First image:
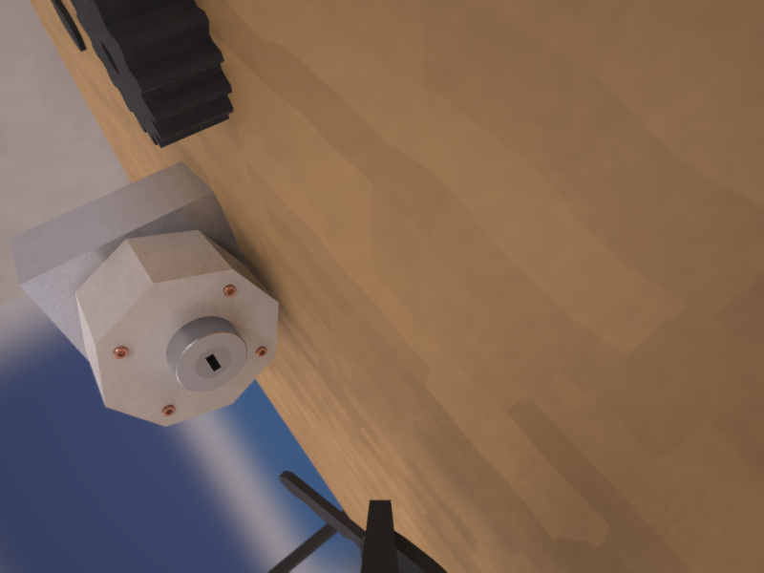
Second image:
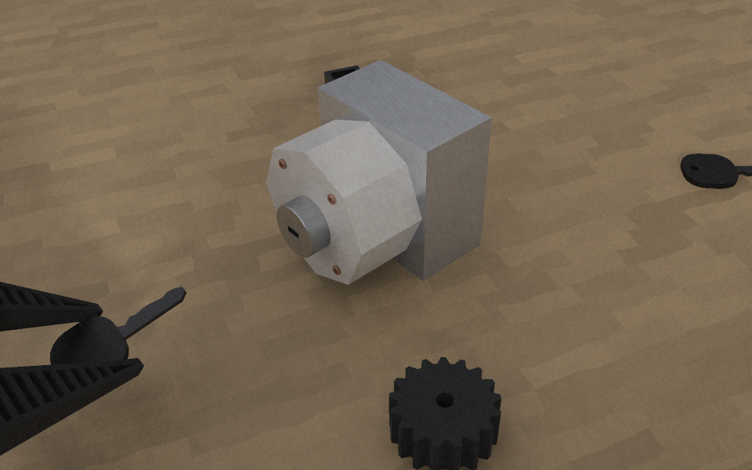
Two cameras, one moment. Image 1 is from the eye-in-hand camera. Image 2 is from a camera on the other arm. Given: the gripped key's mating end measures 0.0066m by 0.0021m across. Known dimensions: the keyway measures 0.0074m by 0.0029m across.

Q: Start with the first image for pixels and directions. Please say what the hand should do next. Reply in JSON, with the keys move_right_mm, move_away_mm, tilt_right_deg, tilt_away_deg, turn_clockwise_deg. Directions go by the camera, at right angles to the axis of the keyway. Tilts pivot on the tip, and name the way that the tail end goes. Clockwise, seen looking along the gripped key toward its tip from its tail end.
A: {"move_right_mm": 0.7, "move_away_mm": 0.0, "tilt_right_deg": -16, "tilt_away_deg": -8, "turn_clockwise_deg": -12}
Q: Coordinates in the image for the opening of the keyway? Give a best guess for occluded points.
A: (213, 362)
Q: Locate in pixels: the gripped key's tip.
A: (282, 475)
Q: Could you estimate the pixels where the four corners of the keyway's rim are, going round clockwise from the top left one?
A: (205, 358), (213, 353), (221, 366), (213, 371)
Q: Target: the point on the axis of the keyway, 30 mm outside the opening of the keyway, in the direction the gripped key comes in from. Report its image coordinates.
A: (249, 419)
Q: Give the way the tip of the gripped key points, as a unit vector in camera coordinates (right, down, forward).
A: [-0.80, -0.40, 0.45]
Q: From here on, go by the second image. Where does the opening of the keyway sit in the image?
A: (293, 232)
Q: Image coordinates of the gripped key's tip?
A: (184, 289)
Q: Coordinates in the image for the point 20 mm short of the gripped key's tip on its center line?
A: (139, 319)
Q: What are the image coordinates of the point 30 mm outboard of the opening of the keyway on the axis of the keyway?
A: (233, 264)
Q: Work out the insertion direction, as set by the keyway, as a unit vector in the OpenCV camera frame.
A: [0.75, -0.44, 0.49]
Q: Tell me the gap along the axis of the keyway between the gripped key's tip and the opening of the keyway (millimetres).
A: 53
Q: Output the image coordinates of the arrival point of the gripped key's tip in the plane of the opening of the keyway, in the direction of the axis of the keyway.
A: (293, 230)
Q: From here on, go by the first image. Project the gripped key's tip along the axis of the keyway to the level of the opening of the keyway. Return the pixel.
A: (211, 363)
